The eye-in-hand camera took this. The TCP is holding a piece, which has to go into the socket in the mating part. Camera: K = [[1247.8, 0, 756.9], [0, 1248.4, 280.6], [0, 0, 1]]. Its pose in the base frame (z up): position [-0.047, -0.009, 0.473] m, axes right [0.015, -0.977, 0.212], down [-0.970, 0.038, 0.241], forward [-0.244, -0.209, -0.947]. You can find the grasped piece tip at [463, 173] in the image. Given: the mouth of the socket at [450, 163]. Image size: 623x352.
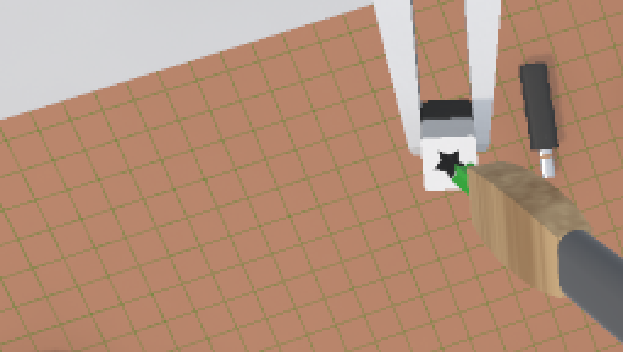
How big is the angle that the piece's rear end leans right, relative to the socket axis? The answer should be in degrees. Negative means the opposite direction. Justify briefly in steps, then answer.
Leading end at [463, 173]
50 mm back along its center line: [606, 287]
If it were straight, that would be at [474, 305]
The difference has a component of 134.1 px right
At about 7.84 px/mm, that's 134.1 / 7.84 = 17.1 mm
Its rear end leans asin(17.1 / 50) = 20° that way, so its leading end points left
So: 20

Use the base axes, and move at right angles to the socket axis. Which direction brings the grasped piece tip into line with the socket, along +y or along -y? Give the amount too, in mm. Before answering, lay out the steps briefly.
Move right ≈ -2.0 mm, along [0.02, -1.00, -0.03]
Move farther from the camera ≈ 2.5 mm, along [-0.98, -0.02, -0.18]
y: -2.0 × -1.0 + 2.5 × -0.02 = 2.0 mm
So: 2.0 mm +y

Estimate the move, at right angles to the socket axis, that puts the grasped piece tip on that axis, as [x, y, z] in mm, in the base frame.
[-2.5, 2.0, -0.4]

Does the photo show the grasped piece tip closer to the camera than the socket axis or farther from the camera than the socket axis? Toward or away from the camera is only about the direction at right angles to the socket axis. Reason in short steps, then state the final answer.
Leading end at [463, 173], socket at [450, 163]
Gap along the axis ≈ 12.6 mm
Pushed straight in, it lands at [461, 149]
Its miss has a component of 13.7 px closer to the camera
Scale that way ≈ 5.58 px/mm
Offset = 13.7 / 5.58 = 2.5 mm
So: Closer

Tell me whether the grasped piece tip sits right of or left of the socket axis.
Right

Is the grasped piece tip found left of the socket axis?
No

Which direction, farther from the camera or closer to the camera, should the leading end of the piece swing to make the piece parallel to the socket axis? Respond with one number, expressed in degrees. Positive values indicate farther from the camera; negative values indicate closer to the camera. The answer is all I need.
0

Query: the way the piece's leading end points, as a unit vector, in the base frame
[0.16, 0.37, -0.91]

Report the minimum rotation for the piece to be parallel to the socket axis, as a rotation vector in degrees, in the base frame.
[-20, 0, -4]

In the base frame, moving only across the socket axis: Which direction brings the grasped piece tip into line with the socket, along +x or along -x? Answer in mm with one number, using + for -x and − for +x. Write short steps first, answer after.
Move right ≈ -2.0 mm, along [0.02, -1.00, -0.03]
Move farther from the camera ≈ 2.5 mm, along [-0.98, -0.02, -0.18]
x: -2.0 × 0.02 + 2.5 × -0.98 = -2.5 mm
So: 2.5

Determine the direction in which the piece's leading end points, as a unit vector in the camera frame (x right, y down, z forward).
[-0.55, -0.36, 0.75]

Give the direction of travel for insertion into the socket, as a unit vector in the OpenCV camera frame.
[-0.24, -0.41, 0.88]

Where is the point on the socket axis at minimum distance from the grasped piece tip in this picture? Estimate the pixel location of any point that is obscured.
[451, 188]
